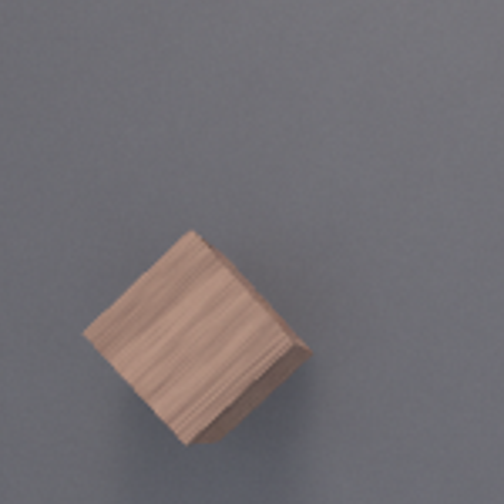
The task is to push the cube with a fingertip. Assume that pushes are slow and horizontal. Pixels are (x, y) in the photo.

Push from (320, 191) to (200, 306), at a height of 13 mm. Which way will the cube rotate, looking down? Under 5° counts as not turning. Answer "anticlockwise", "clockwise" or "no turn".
anticlockwise
